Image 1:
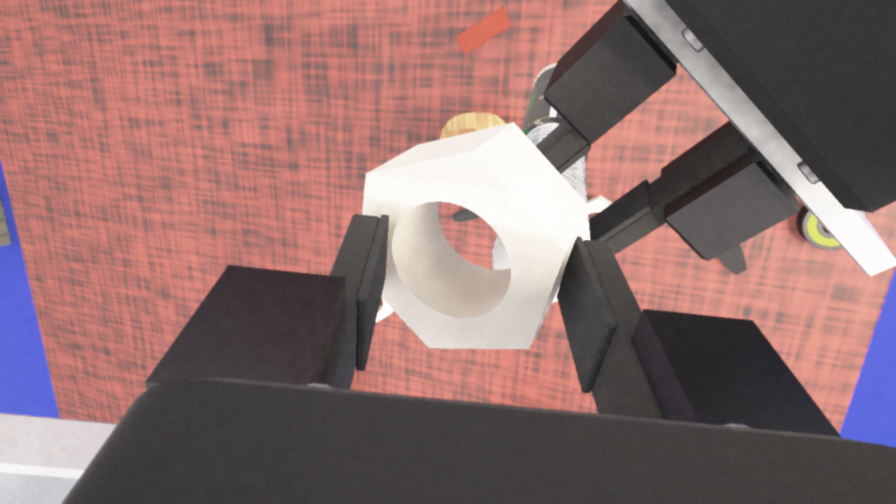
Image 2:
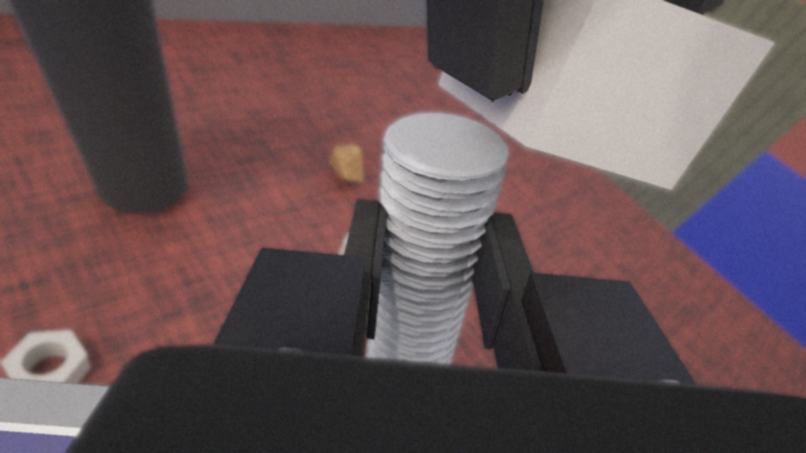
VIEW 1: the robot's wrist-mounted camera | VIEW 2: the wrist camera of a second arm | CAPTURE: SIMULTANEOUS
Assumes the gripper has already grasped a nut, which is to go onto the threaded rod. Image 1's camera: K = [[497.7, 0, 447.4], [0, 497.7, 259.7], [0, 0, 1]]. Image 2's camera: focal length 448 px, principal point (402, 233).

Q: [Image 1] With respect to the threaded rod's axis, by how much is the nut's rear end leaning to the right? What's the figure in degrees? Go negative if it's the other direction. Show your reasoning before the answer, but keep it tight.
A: Leading end at (487, 220)
20 mm back along its center line: (449, 261)
If it were straight, that would be at (472, 268)
The difference has a component of 24.2 px to the left
At about 5.38 px/mm, that's 24.2 / 5.38 = 4.5 mm
Its rear end leans asin(4.5 / 20) = 13° that way, so its leading end points to the right
Final answer: -13
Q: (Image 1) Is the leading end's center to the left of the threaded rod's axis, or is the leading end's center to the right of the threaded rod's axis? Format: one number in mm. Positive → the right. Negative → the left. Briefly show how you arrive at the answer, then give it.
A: Leading end at (487, 220), threaded rod at (539, 265)
Gap along the axis ≈ 6.5 mm
Pushed straight on, it lands at (491, 207)
Its miss has a component of 58.1 px to the left
Scale that way ≈ 4.31 px/mm
Offset = 58.1 / 4.31 = 13.5 mm
Final answer: -13.5
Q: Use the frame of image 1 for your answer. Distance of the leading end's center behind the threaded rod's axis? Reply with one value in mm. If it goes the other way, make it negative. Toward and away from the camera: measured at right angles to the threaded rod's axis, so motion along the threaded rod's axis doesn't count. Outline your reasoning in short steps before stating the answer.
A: Image 1: leading end at (487, 220), threaded rod at (539, 265)
Image 2: leading end at (559, 123), threaded rod at (447, 139)
Let g be the gap along the axis, d the offset away from image 1's camera, and s the offset to the right in image 1
s ≈ -13.5 mm
In image 1 it looks -8.6 mm out along the axis: 0.52 g + 0.85 d + 0.09 s = -8.6
In image 2 it looks 5.7 mm out along the axis: 0.89 g + 0.34 d - 0.31 s = 5.7
Solving: g = 6.6 mm, d = -12.7 mm
Final answer: -12.7
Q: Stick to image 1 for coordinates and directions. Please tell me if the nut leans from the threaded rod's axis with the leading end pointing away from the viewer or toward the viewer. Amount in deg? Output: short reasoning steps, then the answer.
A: Leading end at (487, 220)
20 mm back along its center line: (449, 261)
If it were straight, that would be at (472, 268)
The difference has a component of 0.9 px toward the viewer
At about 4.54 px/mm, that's 0.9 / 4.54 = 0.2 mm
Its rear end leans asin(0.2 / 20) = 1° that way, so its leading end points away from the viewer
Final answer: away, 1°
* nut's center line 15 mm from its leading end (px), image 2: (604, 33)
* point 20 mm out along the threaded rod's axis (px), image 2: (467, 24)
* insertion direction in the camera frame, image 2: [-0.10, 0.76, 0.64]
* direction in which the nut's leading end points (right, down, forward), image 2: [-0.29, 0.80, 0.52]
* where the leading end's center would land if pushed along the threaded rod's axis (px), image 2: (547, 156)
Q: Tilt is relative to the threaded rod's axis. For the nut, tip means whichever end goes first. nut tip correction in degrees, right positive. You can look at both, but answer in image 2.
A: 9
